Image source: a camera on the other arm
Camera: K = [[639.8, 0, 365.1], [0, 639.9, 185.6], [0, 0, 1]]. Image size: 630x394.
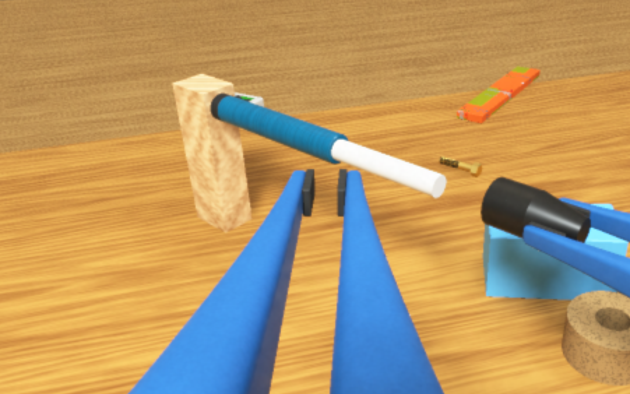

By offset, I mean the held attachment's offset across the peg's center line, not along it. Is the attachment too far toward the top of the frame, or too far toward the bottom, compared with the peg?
Too far toward the top
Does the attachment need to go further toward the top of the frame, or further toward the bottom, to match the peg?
Further toward the bottom
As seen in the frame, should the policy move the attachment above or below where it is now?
Below
